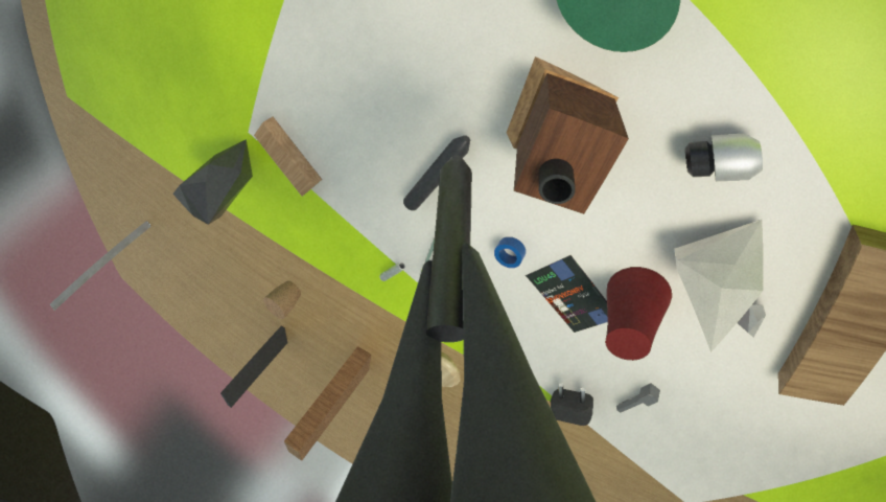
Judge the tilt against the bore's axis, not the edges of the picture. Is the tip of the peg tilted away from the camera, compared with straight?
No
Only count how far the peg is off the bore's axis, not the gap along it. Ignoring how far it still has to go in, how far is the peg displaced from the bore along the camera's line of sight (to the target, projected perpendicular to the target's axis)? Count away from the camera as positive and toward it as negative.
-17.4 mm
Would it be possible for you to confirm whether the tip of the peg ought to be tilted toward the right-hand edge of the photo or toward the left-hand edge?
It ought to be tilted toward the right-hand edge.
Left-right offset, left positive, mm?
41.3 mm
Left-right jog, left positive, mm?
-41.3 mm
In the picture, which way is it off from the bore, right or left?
left
